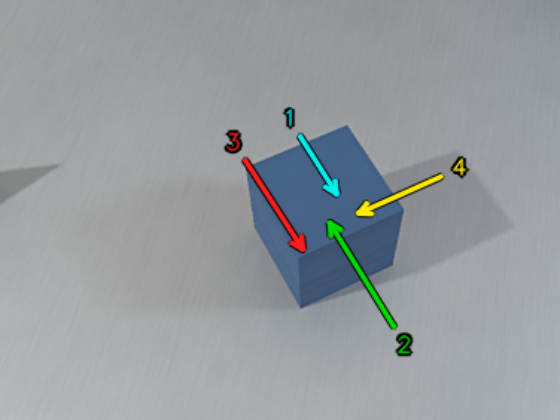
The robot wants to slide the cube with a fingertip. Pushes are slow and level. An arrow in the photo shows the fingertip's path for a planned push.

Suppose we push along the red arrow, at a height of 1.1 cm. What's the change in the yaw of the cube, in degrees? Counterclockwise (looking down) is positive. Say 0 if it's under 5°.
40
